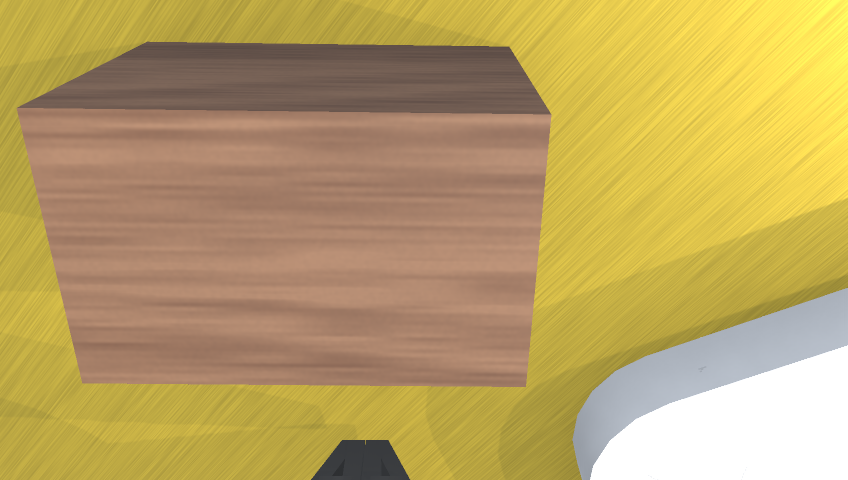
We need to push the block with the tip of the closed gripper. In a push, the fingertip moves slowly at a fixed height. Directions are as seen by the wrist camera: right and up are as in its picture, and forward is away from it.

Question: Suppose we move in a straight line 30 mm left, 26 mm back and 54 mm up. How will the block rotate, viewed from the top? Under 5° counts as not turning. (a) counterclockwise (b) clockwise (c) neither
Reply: b
